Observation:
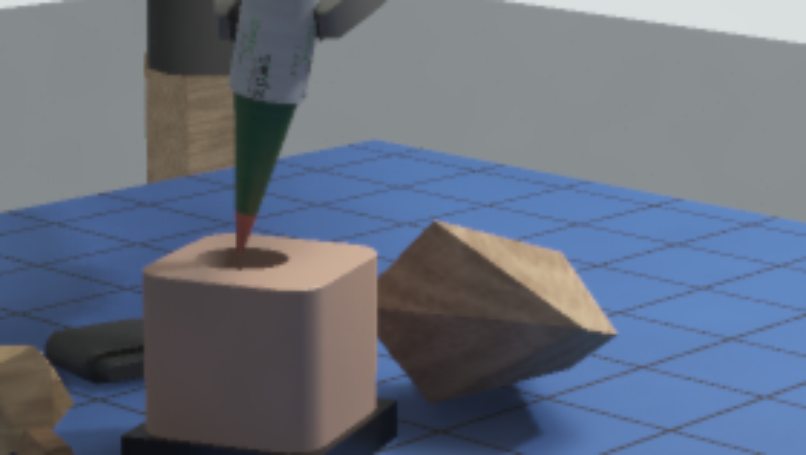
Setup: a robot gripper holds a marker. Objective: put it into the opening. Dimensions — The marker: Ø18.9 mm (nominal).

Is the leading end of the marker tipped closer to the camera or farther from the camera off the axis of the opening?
Farther

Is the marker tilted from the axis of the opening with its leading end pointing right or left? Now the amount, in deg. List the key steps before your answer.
Leading end at x=239, y=251
50 mm back along its center line: x=273, y=55
If it were straight, that would be at x=237, y=49
The difference has a component of 35.6 px right
At about 4.16 px/mm, that's 35.6 / 4.16 = 8.6 mm
Its top leans asin(8.6 / 50) = 10° that way, so its leading end points left
Final answer: 10° left
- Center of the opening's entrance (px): x=242, y=258
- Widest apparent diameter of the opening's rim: 95 px
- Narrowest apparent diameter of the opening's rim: 22 px
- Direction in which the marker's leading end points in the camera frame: [-0.20, 0.92, 0.34]
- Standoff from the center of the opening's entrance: 2.2 mm
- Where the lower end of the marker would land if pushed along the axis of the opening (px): x=240, y=260
